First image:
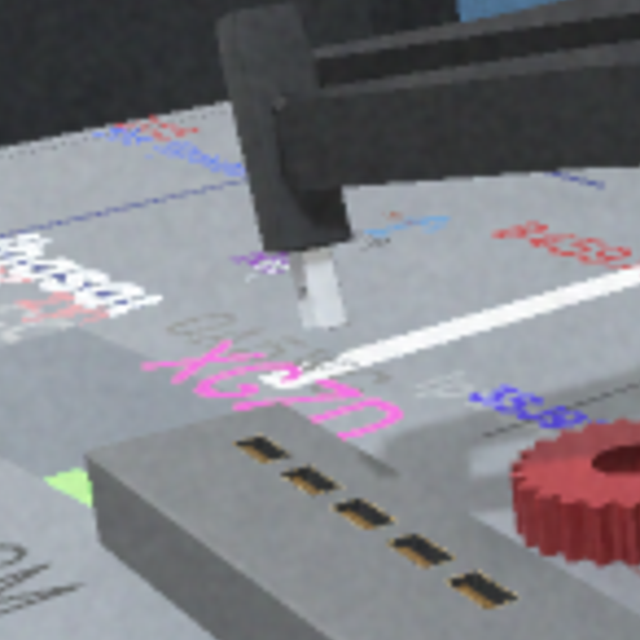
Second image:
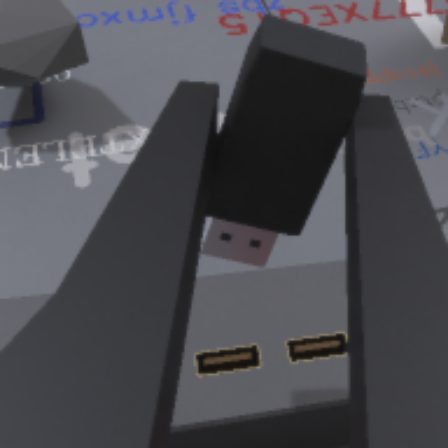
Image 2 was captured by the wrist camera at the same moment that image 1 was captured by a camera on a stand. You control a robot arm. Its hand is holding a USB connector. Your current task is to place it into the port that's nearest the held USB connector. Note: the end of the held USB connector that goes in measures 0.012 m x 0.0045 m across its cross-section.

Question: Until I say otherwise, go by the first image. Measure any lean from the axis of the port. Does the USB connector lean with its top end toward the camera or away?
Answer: away

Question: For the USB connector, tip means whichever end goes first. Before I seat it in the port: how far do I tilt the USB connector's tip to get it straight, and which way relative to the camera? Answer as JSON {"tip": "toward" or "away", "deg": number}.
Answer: {"tip": "away", "deg": 13.3}

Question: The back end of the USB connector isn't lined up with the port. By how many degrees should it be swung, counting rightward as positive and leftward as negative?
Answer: +5.1°

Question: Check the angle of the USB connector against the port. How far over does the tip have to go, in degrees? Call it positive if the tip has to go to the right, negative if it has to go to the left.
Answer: -5.1°

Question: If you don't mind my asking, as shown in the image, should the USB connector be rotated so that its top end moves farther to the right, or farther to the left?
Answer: Its top end should move 5.1° farther to the right.

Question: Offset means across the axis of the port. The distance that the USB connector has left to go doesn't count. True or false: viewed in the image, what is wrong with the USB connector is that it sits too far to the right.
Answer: False
